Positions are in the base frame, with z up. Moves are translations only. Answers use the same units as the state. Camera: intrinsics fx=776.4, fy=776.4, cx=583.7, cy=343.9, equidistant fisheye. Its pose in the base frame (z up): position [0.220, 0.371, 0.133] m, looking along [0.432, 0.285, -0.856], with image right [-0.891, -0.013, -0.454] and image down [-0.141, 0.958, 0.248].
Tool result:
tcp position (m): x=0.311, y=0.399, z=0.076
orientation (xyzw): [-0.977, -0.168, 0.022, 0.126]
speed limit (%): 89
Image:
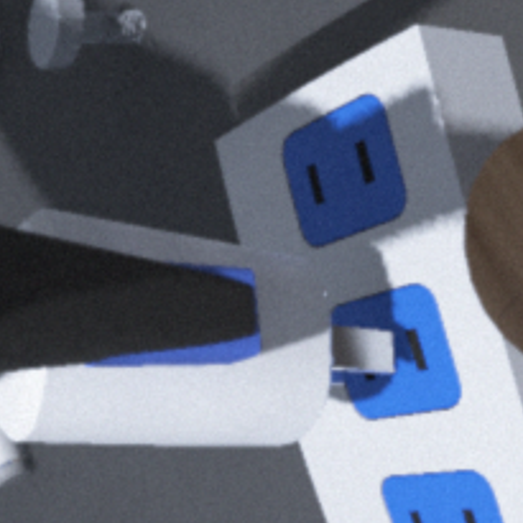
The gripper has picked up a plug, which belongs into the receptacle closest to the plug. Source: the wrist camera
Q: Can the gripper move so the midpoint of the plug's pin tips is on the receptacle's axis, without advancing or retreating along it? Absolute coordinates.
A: x=0.311, y=0.400, z=0.076
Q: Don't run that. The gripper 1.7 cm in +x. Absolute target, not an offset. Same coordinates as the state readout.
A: x=0.328, y=0.399, z=0.076
